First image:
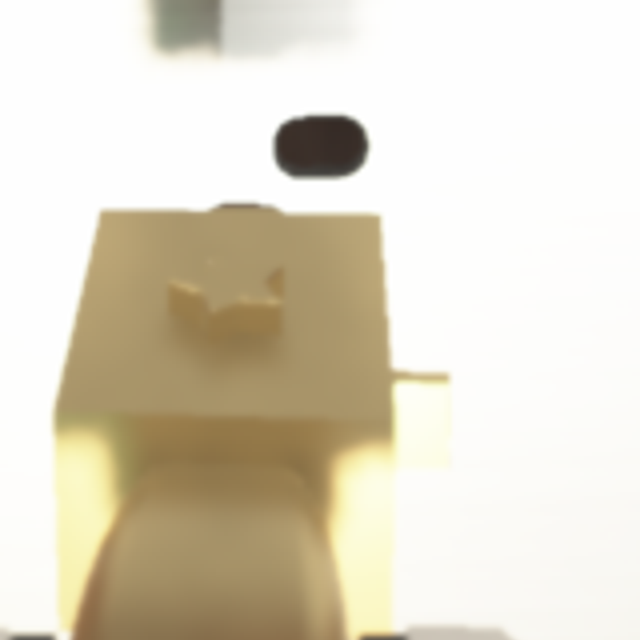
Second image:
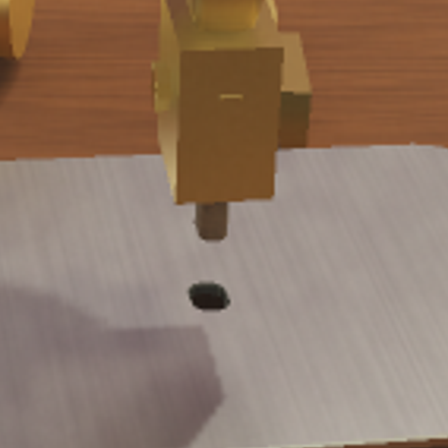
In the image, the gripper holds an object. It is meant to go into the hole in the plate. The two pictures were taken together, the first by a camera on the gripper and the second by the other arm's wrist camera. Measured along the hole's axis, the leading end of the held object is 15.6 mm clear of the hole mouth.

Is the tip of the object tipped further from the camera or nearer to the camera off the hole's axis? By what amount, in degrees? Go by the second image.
further, 3.6°

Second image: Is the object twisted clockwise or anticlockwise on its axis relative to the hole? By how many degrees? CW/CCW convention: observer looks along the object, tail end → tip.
clockwise, 1.6°

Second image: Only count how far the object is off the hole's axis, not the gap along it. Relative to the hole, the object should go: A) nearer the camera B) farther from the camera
B

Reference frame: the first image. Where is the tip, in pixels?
(246, 227)

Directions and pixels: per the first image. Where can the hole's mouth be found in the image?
(320, 147)

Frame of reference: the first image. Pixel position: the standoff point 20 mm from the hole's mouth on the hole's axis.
(338, 279)

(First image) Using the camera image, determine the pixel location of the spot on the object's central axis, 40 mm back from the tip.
(218, 592)

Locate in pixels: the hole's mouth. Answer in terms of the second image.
(208, 296)

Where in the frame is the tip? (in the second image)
(210, 229)

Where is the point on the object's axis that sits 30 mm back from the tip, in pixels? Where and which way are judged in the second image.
(219, 46)

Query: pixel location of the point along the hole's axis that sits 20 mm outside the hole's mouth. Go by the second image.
(216, 181)

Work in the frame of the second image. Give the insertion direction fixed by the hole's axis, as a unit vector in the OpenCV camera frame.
[-0.08, 0.83, 0.56]

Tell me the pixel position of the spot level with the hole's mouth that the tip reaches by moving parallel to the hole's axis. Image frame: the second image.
(204, 319)

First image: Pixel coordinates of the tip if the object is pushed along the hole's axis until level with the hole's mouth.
(241, 129)

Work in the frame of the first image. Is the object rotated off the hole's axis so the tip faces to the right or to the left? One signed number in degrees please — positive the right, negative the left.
3.2

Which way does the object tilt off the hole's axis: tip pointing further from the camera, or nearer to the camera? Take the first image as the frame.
further
